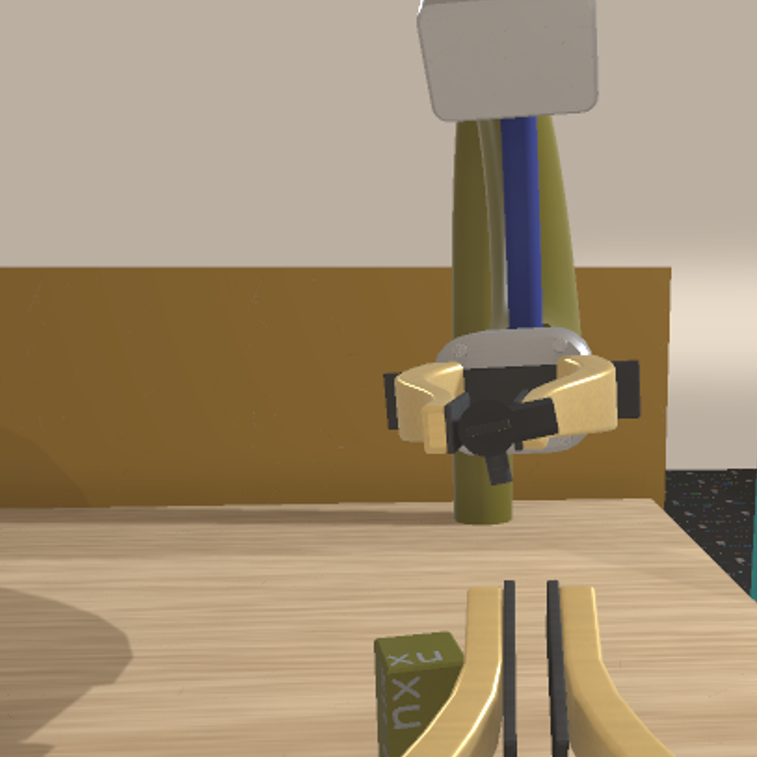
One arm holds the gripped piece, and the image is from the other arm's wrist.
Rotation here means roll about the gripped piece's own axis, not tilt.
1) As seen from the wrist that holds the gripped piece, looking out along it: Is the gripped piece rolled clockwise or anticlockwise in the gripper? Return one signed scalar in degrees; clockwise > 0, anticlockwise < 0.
9
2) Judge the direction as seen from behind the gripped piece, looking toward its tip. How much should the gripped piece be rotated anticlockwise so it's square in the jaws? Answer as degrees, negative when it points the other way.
9
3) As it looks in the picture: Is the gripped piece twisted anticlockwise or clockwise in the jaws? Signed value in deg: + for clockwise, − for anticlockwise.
-9
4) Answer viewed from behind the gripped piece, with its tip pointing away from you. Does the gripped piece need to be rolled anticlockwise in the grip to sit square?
yes
